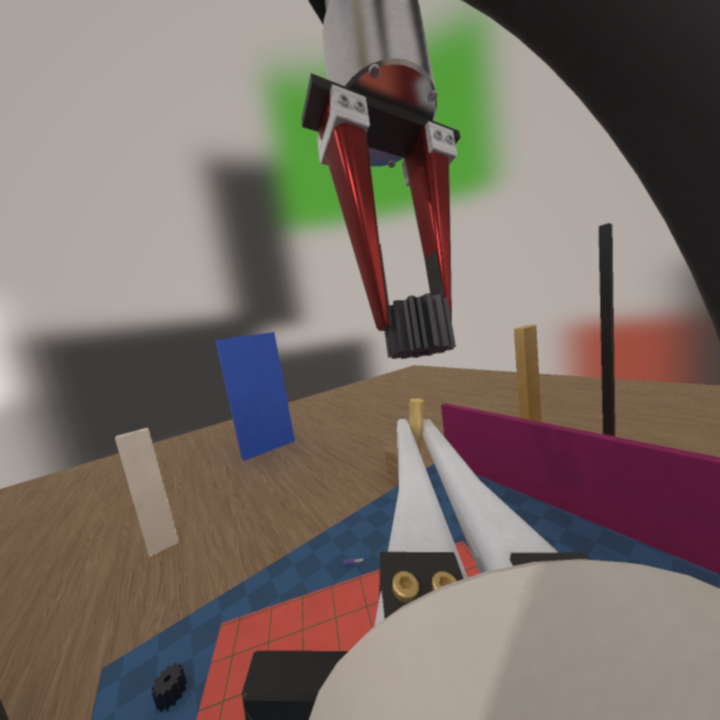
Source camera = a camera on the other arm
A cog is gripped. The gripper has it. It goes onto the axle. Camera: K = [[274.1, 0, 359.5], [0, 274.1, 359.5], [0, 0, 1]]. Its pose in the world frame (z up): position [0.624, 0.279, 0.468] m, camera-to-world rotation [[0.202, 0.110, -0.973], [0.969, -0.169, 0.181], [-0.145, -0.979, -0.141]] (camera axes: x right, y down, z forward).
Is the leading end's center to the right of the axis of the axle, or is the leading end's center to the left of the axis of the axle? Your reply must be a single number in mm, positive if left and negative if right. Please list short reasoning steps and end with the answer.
Leading end at (421, 352), axle at (416, 400)
Gap along the axis ≈ 23.8 mm
Pushed straight on, it lands at (419, 400)
Its miss has a component of 2.6 px right
Scale that way ≈ 2.05 px/mm
Offset = 2.6 / 2.05 = 1.3 mm
So: -1.3

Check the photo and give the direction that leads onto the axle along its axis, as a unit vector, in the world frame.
[-0.04, -0.14, -0.99]

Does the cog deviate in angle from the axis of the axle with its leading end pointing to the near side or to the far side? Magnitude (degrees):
Near side, 16 degrees

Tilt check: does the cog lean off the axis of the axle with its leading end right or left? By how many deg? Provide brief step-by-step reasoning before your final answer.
Leading end at (421, 352)
20 mm back along its center line: (415, 313)
If it were straight, that would be at (422, 311)
The difference has a component of 7.7 px left
At about 2.1 px/mm, that's 7.7 / 2.1 = 3.7 mm
Its back end leans asin(3.7 / 20) = 11° that way, so its leading end points right
So: Right, 11 degrees

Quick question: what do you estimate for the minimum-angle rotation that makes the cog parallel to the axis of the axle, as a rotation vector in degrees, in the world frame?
[-3, 18, -3]

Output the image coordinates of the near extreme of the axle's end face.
(416, 402)

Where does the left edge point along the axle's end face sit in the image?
(409, 399)

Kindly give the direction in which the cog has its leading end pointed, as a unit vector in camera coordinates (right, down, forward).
[0.12, 0.98, -0.15]

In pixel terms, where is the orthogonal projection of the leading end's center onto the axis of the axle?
(418, 353)

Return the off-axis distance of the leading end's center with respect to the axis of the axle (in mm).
1.4 mm
